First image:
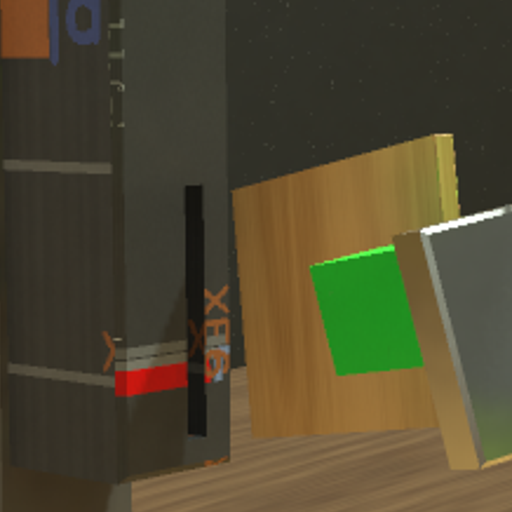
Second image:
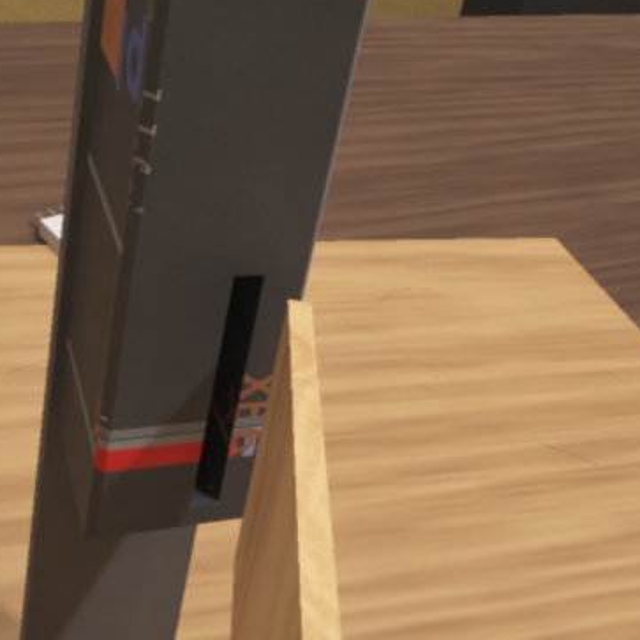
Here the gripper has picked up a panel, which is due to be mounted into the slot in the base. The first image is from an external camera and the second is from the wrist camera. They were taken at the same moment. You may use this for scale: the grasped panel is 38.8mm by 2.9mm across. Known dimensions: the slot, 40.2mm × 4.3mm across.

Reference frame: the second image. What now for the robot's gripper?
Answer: Swing the panel's rear end 13° right and 19° away from the camera, pivoting on its tip. Turn it 3° counterclockwise, as seen from its rear end. Move the panel 3.6 mm left and 1.8 mm towards the camera. Then push it straight in.

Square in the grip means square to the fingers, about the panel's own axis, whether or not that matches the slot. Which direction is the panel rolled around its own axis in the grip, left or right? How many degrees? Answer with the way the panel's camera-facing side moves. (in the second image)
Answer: right, 11°

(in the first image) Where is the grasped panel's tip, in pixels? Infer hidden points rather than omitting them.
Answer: [249, 313]

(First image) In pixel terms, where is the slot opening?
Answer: [195, 312]

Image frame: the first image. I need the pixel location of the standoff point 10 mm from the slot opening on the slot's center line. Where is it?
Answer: [242, 317]

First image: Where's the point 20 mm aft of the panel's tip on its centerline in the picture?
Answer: [310, 303]

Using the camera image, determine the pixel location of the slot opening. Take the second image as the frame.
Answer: [225, 396]

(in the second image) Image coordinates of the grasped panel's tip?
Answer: [271, 434]

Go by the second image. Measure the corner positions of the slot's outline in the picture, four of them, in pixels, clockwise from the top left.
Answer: [233, 276], [265, 274], [218, 502], [190, 506]

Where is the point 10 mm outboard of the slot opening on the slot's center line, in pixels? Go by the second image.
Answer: [247, 449]

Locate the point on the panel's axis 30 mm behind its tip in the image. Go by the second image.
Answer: [271, 594]

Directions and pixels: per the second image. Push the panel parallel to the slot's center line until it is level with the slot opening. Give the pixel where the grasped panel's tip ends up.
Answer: [253, 394]

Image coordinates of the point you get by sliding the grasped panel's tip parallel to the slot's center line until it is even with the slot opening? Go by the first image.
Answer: [213, 310]

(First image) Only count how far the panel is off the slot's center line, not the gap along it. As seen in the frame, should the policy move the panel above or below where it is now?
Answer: Below

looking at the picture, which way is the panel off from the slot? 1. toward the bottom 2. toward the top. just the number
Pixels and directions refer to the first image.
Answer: 2
